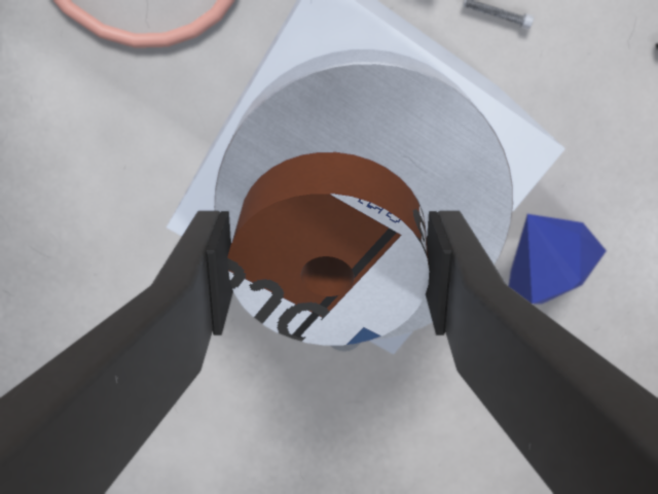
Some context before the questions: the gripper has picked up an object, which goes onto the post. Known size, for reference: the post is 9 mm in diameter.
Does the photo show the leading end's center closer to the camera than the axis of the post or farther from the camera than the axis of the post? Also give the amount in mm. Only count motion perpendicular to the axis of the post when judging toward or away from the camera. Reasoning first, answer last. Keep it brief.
Leading end at (331, 231), post at (344, 335)
Gap along the axis ≈ 12.5 mm
Pushed straight on, it lands at (331, 208)
Its miss has a component of 127.5 px closer to the camera
Scale that way ≈ 3.8 px/mm
Offset = 127.5 / 3.8 = 33.6 mm
Final answer: 33.6 mm closer
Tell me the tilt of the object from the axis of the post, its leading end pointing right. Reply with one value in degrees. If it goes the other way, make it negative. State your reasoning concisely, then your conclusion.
Leading end at (331, 231)
10 mm back along its center line: (328, 263)
If it were straight, that would be at (332, 252)
The difference has a component of 3.7 px left
At about 5.19 px/mm, that's 3.7 / 5.19 = 0.7 mm
Its rear end leans asin(0.7 / 10) = 4° that way, so its leading end points right
Final answer: 4
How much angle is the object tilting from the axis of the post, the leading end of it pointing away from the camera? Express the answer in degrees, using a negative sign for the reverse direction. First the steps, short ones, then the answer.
Leading end at (331, 231)
10 mm back along its center line: (328, 263)
If it were straight, that would be at (332, 252)
The difference has a component of 11.0 px farther from the camera
At about 4.66 px/mm, that's 11.0 / 4.66 = 2.4 mm
Its rear end leans asin(2.4 / 10) = 14° that way, so its leading end points closer to the camera
Final answer: -14
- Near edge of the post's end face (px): (343, 320)
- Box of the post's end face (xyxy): [325, 320, 362, 351]
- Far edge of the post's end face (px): (344, 351)
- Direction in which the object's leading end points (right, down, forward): [0.06, -0.64, 0.77]
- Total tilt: 14°
